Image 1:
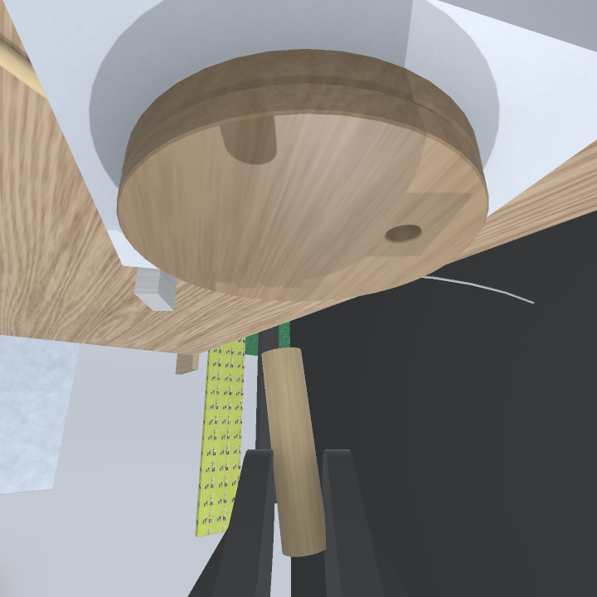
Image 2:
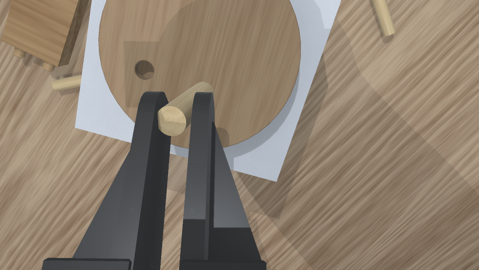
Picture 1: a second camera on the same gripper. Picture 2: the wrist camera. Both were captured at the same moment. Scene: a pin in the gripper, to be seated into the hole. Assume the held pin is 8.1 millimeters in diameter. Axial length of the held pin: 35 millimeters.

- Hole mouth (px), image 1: [403, 234]
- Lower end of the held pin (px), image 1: [281, 352]
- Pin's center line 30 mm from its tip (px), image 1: [301, 518]
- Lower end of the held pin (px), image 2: [203, 93]
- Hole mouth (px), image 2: [144, 70]
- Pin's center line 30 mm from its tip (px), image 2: [176, 116]
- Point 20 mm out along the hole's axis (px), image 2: [128, 76]
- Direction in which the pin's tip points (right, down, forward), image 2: [0.14, -0.33, 0.93]
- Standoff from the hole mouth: 29.3 mm
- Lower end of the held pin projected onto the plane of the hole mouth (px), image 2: [211, 80]
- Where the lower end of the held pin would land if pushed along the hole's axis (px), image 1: [281, 227]
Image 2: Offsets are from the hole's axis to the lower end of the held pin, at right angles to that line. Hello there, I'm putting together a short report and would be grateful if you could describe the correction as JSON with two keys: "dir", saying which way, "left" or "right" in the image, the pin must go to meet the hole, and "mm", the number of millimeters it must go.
{"dir": "left", "mm": 29.3}
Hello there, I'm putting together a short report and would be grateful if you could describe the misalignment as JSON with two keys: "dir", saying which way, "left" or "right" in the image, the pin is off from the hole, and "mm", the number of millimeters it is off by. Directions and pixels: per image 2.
{"dir": "right", "mm": 29.3}
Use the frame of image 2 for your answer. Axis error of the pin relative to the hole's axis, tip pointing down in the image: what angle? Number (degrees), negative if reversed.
-1.2
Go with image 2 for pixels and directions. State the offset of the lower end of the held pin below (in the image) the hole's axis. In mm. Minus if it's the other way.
4.4
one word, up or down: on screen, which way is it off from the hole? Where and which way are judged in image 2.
down
